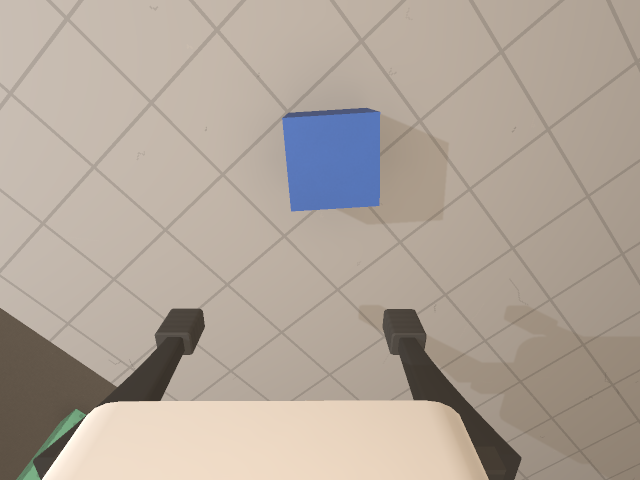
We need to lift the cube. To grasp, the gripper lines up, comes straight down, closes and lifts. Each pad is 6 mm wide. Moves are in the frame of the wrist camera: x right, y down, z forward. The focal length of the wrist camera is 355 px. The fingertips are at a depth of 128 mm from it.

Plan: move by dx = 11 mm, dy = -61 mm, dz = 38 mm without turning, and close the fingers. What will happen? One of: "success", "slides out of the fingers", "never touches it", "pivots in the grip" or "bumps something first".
success

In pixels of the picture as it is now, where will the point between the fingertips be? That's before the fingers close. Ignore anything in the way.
(324, 169)
